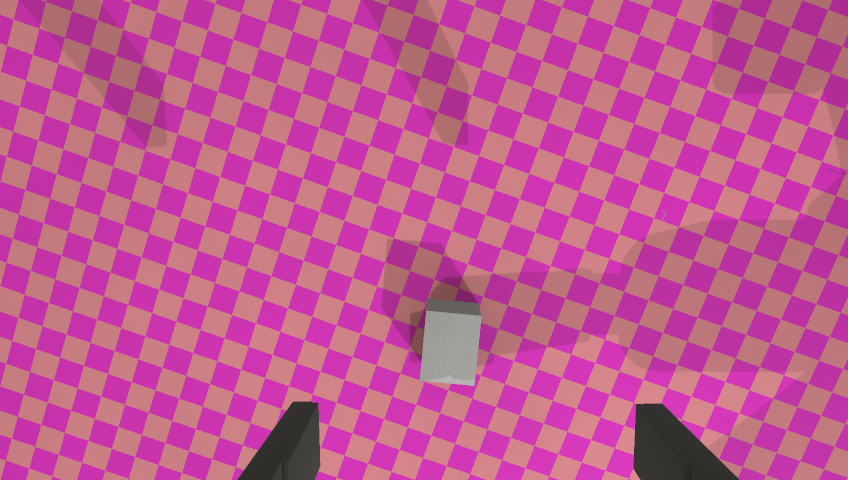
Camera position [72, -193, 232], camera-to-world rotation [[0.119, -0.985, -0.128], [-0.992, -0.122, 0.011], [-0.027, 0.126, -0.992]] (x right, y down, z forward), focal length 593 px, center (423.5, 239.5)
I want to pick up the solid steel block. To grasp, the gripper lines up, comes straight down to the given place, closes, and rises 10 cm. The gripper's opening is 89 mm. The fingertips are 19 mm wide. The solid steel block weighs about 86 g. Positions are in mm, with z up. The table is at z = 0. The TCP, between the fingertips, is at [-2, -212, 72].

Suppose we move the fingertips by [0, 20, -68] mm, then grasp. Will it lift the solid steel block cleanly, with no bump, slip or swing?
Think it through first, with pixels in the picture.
Open fingertips: [304, 351] and [528, 352]
Their height above the table: 5 mm
Way in: clear.
The fingers overlap it by 16 mm from their tips.
Width at the pads: 20 mm
Once gripped, the pads press on it head-on.
Weight: about 86 g
Center of mass: [449, 340], 7 mm horizontally from the middle of where it's gripped
The pads can hold that.
Answer: Yes.

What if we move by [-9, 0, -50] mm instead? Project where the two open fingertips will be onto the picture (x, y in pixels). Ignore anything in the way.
[345, 395] and [587, 396]

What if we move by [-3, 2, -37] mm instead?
[334, 395] and [592, 396]

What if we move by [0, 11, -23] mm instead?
[299, 397] and [575, 398]

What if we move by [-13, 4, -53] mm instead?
[334, 401] and [572, 403]
